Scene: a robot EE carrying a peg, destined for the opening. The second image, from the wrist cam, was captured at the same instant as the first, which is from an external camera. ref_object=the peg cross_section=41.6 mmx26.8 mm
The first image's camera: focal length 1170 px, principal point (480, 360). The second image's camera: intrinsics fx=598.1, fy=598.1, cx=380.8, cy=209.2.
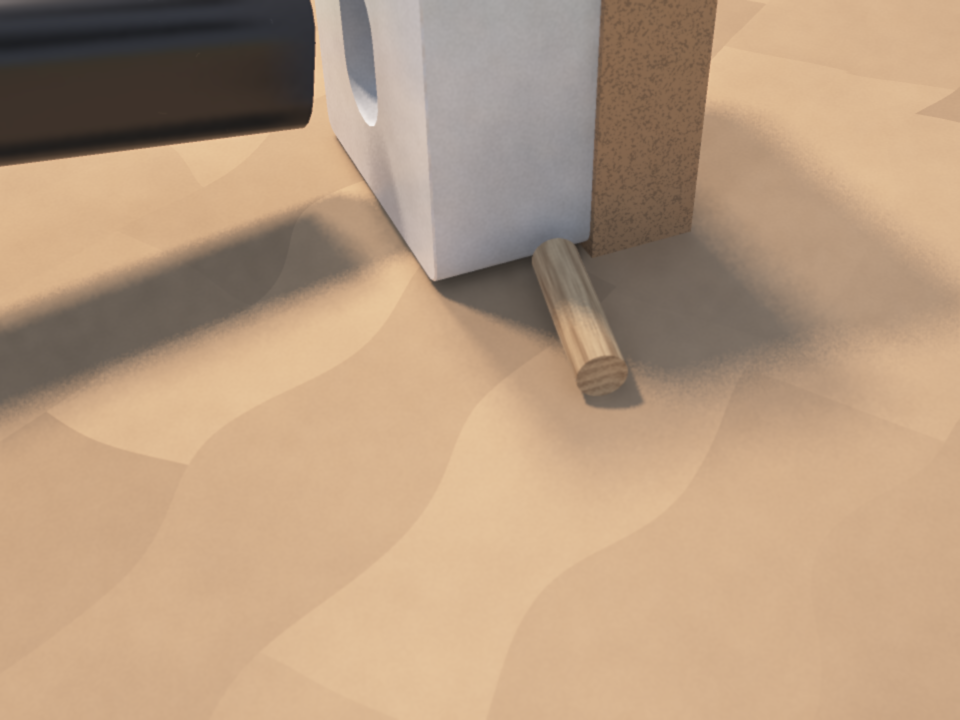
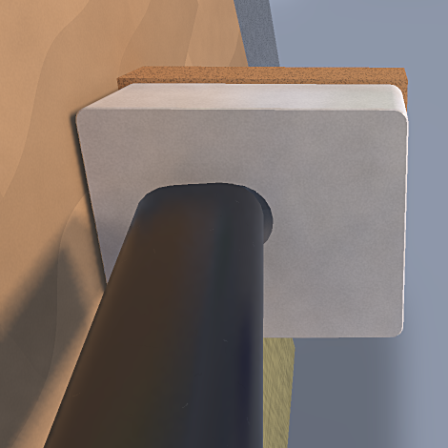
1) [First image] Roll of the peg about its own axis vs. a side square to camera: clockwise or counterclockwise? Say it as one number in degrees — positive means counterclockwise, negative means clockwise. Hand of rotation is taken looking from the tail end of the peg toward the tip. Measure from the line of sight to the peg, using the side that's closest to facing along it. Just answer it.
-24
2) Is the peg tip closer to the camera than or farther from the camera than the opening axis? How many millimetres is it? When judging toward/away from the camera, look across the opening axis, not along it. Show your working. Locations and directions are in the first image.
The first image: tip at (294, 51), opening at (358, 48)
The second image: tip at (200, 219), opening at (214, 219)
Let g be the gap along the axis, d the offset away from the first image's camera, and s the offset downward in the first image
s ≈ -2.6 mm
In the first image it looks 16.4 mm out along the axis: 0.97 g + 0.25 d = 16.4
In the second image it looks -3.9 mm across the axis (right is positive): -0.86 d - 0.51 s = -3.9
Solving: g = 15.3 mm, d = 6.1 mm
So: Farther, 6.1 mm
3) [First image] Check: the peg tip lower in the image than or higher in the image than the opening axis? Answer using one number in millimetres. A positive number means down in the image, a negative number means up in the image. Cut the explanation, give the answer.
-2.6
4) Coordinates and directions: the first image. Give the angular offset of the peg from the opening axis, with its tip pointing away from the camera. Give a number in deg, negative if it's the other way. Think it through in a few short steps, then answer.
If it were straight, the peg would be seen about 79° from end-on
It's seen about 69° from end-on
Its tail end leans 79 - 69 = 10° closer to the camera, so its tip points farther from the camera
So: +10
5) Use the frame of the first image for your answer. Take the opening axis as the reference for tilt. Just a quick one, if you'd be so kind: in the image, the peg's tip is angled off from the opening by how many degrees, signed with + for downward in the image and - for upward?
+5°
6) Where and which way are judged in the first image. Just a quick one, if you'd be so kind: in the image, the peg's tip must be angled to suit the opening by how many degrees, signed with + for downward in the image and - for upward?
-5°
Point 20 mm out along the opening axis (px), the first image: (284, 63)
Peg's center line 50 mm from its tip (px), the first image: (102, 69)
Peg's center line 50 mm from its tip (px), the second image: (182, 313)
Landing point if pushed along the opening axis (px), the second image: (211, 202)
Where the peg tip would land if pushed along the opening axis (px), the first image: (350, 40)
